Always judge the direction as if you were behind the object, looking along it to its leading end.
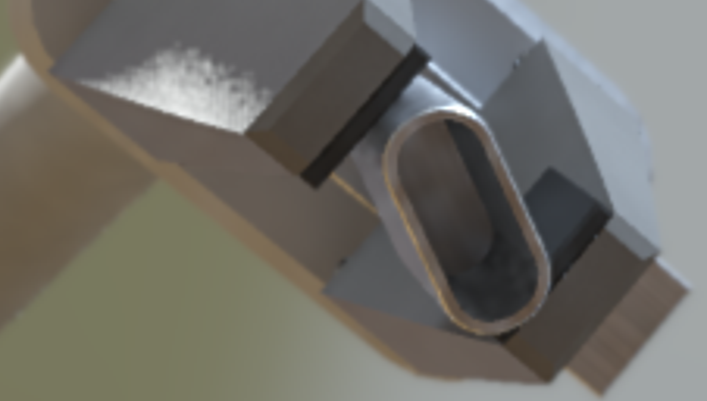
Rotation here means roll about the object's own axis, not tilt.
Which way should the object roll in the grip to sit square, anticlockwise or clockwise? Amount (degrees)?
Clockwise, 24°
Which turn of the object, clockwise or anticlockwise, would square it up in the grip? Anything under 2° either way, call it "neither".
Clockwise
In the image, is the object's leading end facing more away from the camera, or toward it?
Toward
